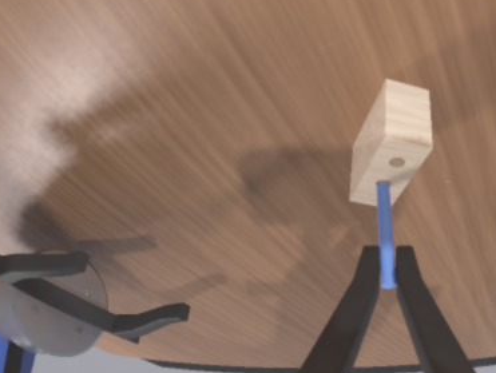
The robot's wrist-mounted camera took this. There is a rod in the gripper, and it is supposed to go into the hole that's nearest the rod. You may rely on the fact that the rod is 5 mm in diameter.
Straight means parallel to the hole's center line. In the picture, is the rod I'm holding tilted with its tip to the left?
Yes

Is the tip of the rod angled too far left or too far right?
Too far left
